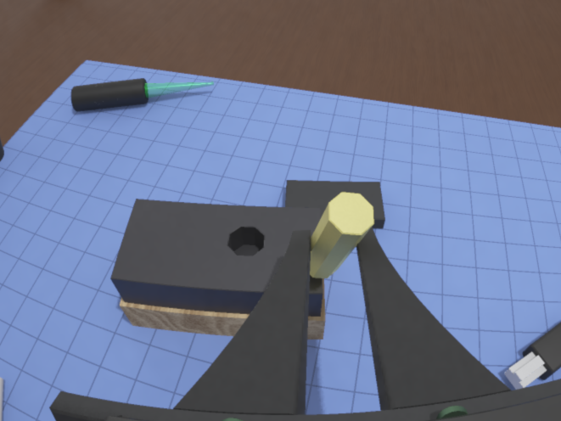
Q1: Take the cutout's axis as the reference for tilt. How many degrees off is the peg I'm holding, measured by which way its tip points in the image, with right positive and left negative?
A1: -8°

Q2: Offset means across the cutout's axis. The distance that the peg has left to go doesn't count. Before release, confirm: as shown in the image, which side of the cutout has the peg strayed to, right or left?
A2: Right

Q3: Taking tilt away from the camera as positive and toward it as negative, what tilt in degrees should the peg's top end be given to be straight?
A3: +15°

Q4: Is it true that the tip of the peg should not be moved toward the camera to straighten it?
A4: No

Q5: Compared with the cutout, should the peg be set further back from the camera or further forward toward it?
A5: Further back
